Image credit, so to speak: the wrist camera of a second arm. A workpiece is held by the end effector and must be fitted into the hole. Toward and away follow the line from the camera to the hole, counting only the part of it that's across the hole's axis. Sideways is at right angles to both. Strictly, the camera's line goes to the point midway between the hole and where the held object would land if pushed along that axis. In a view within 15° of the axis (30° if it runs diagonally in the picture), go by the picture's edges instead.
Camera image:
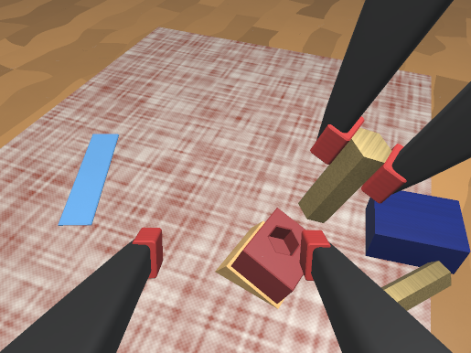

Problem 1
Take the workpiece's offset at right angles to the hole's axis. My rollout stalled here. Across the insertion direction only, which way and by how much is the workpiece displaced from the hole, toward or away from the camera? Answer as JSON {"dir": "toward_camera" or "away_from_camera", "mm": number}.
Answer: {"dir": "toward_camera", "mm": 2.9}
